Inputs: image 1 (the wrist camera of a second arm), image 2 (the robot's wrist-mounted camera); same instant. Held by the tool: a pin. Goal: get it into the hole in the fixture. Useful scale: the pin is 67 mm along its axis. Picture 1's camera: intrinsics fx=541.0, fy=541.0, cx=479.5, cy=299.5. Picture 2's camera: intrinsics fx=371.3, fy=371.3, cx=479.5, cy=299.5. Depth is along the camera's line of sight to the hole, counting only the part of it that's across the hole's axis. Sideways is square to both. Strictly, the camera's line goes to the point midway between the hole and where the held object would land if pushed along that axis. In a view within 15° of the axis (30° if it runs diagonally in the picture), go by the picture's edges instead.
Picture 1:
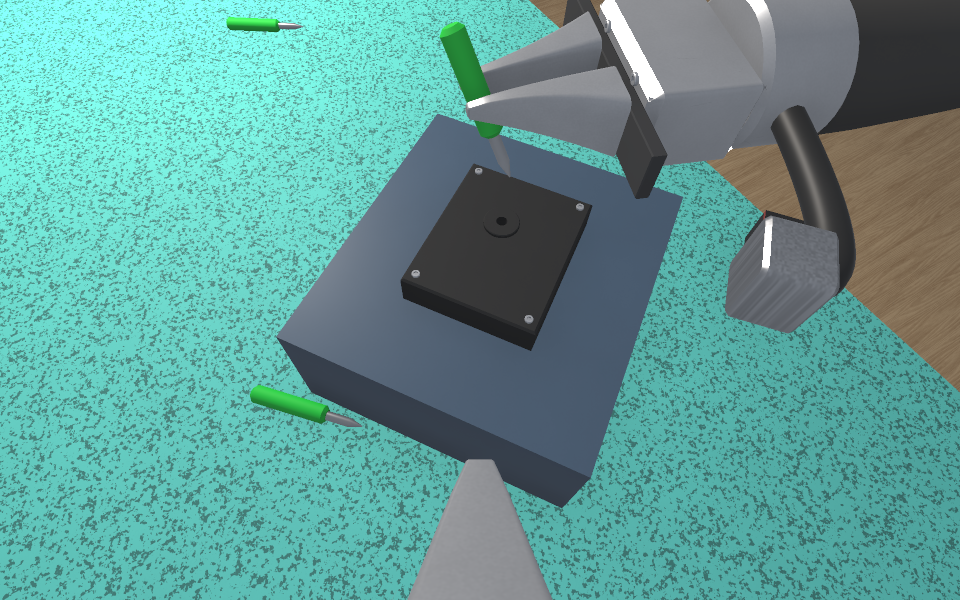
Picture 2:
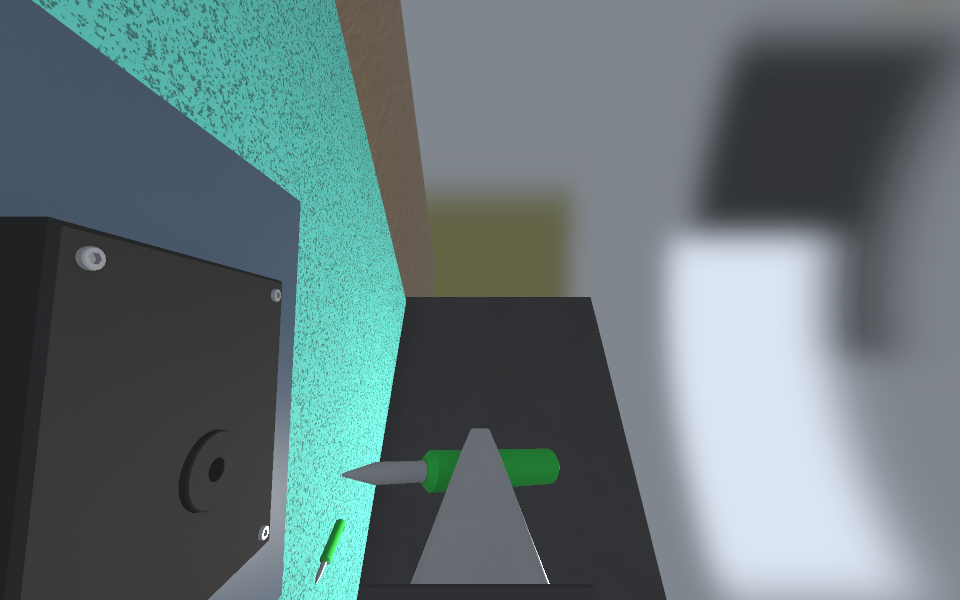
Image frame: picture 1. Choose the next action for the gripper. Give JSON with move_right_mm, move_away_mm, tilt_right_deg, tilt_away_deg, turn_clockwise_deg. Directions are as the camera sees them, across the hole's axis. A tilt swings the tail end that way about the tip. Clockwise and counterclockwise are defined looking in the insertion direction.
{"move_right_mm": -1.4, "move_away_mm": -0.4, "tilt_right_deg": 26, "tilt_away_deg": -18, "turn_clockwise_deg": 0}
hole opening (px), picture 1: (501, 221)
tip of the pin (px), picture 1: (509, 176)
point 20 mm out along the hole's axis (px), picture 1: (504, 194)
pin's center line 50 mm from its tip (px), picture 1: (467, 69)
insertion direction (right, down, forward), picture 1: [-0.04, 0.51, 0.86]
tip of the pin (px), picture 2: (342, 474)
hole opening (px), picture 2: (216, 469)
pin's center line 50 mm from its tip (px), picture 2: (510, 467)
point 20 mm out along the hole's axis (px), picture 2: (298, 469)
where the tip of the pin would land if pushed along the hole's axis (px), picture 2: (213, 474)
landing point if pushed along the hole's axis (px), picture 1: (504, 220)

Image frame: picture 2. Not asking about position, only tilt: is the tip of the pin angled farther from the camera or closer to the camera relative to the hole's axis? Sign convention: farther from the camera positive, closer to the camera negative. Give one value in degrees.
-31

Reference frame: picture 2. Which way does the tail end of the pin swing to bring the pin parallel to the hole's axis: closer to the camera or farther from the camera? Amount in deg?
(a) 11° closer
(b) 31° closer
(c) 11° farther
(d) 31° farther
b
